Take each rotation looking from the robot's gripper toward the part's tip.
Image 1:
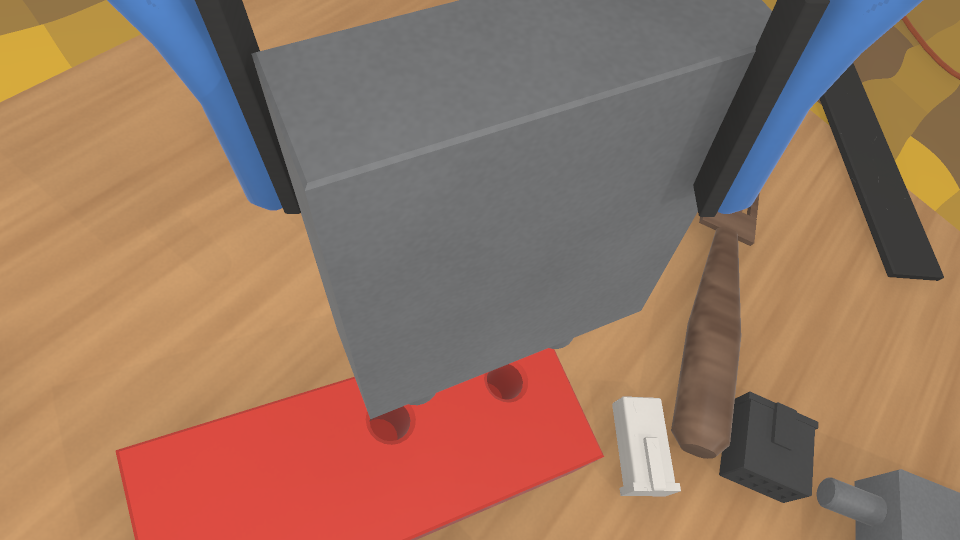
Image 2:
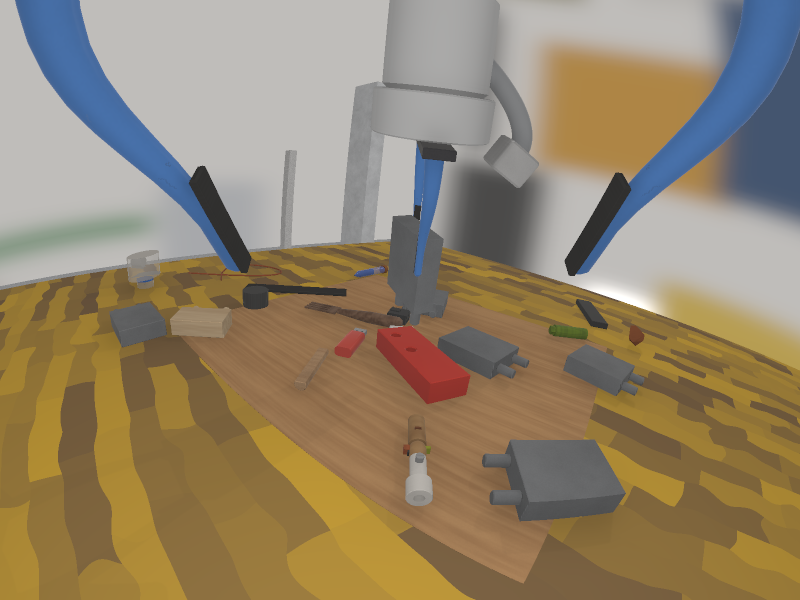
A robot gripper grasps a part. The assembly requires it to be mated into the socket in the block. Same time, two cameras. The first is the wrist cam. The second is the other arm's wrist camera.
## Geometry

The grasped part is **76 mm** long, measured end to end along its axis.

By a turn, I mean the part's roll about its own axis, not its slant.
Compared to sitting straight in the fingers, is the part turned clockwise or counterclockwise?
counterclockwise

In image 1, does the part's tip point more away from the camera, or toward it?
away
